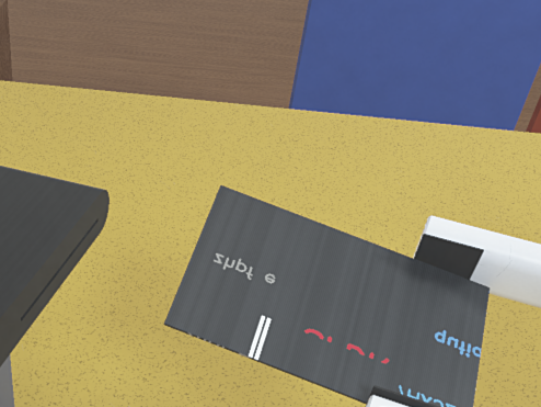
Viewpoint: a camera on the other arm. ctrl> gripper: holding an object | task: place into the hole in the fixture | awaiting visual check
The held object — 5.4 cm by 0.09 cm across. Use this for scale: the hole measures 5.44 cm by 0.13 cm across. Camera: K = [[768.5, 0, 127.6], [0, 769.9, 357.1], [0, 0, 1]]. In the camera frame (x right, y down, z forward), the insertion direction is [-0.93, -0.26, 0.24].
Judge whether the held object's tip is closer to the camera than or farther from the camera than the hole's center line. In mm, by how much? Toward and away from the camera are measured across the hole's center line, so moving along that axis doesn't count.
4.7 mm farther
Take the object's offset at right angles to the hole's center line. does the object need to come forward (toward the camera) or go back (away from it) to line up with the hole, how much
forward, 4.7 mm
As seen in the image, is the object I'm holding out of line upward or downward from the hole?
upward
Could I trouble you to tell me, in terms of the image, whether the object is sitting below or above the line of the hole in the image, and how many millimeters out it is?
Above, 13.3 mm
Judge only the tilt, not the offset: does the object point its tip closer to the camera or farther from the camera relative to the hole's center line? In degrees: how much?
10° closer
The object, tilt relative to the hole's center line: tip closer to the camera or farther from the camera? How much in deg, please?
10° closer
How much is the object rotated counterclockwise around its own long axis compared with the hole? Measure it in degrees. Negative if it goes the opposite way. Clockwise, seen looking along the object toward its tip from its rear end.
15
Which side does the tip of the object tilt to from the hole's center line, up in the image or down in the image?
up
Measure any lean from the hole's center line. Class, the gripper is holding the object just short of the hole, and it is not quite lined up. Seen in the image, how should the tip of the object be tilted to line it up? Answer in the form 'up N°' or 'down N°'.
down 7°
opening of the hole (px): (62, 265)
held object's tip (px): (193, 250)
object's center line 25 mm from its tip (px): (275, 282)
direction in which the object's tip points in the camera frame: [-0.93, -0.37, 0.05]
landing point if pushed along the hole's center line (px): (78, 222)
